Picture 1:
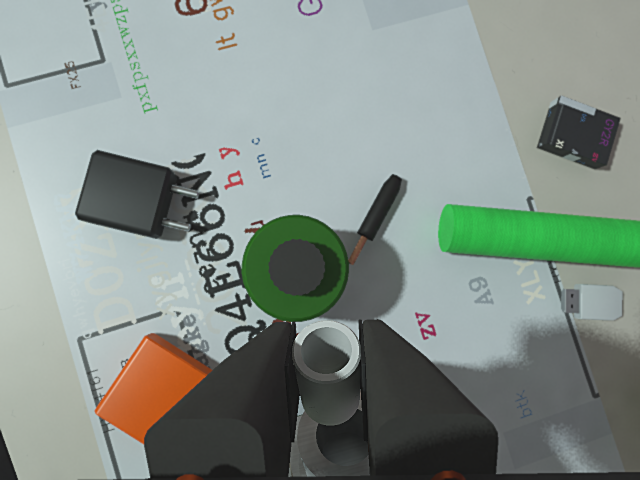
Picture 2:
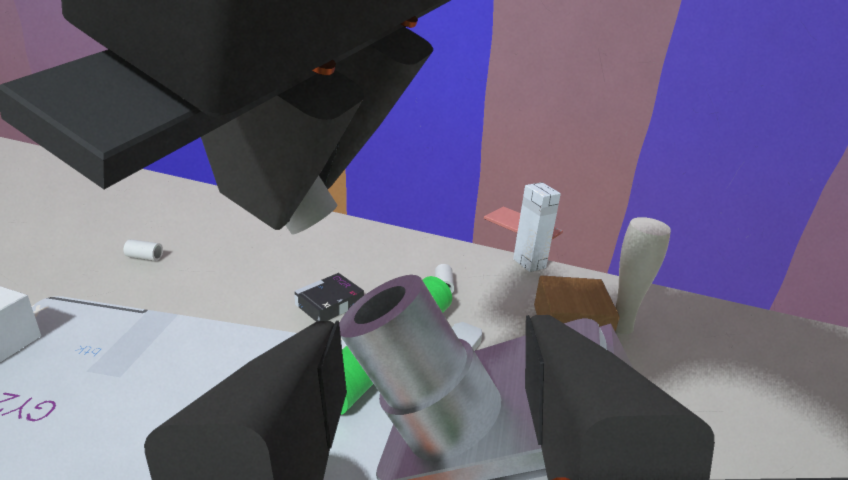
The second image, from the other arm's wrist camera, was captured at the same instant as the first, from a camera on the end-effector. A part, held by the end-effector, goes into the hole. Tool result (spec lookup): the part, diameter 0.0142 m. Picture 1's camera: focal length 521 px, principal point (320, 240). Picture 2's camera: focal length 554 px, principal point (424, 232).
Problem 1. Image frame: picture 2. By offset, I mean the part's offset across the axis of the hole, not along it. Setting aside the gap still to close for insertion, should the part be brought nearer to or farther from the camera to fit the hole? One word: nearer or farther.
farther
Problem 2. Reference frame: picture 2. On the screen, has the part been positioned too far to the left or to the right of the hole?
It has been positioned too far to the left.
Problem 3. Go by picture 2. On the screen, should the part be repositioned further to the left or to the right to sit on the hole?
It should be repositioned further to the right.
